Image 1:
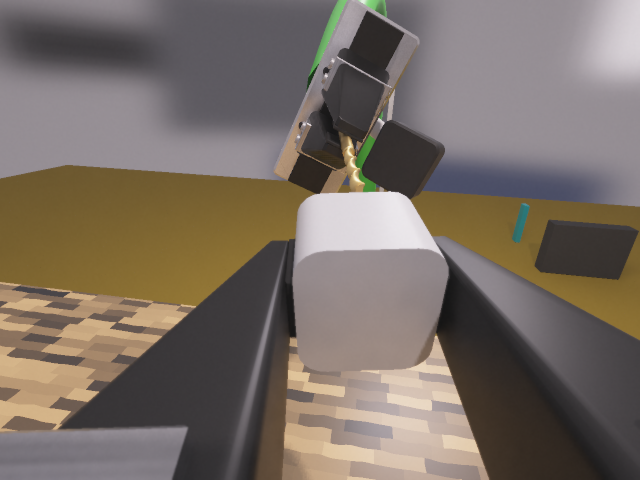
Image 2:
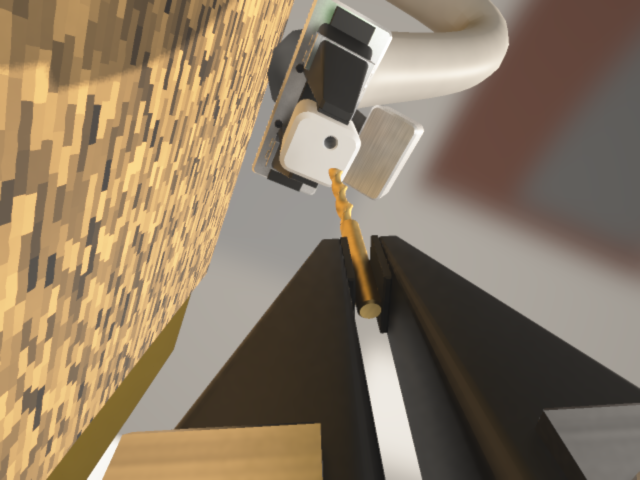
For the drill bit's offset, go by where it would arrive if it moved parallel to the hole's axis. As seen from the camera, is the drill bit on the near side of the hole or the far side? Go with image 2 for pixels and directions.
far
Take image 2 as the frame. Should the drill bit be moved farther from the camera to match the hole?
No
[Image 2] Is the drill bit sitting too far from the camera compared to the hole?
Yes
